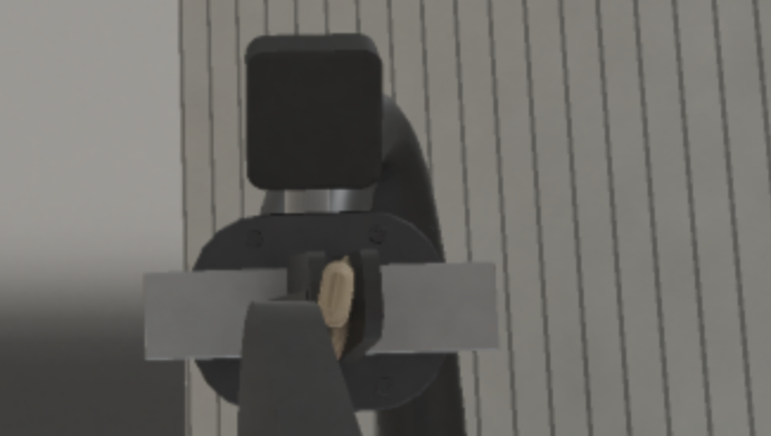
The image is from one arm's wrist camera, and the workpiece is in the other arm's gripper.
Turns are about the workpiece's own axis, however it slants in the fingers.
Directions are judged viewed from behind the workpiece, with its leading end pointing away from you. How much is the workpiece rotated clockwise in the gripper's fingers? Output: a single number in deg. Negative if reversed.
-12
